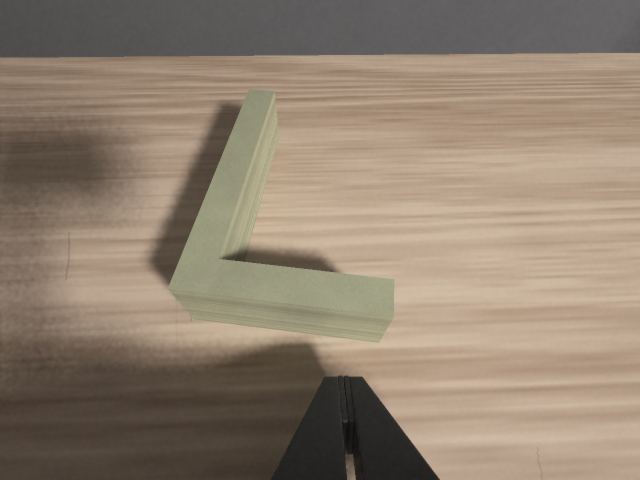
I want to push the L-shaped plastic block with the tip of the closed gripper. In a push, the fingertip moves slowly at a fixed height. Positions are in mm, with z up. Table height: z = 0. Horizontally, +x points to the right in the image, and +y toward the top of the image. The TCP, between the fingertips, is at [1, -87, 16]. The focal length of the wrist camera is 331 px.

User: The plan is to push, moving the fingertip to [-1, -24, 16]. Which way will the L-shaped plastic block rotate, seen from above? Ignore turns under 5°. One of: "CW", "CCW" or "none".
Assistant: CCW

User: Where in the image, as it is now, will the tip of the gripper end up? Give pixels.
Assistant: [333, 239]

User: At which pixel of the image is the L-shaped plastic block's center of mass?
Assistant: [258, 225]
